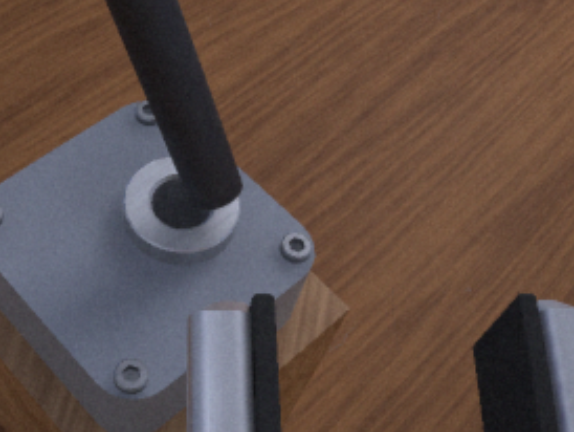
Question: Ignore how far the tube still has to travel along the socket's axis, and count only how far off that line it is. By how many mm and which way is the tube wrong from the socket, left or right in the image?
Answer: 6.1 mm right
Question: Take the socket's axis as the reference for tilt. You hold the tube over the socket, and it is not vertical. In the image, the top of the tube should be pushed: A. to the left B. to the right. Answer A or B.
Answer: B
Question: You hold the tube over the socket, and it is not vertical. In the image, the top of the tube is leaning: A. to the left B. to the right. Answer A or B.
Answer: A
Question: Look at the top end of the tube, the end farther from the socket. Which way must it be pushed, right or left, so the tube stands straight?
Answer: Right
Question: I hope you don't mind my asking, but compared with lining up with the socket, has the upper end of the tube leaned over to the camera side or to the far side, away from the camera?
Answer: Far side
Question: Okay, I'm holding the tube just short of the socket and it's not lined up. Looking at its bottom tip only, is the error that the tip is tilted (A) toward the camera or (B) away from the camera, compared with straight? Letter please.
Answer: A
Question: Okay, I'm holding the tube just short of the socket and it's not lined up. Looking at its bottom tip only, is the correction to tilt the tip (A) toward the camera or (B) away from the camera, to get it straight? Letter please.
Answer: B
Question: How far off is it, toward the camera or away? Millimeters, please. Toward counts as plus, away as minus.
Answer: +0.8 mm
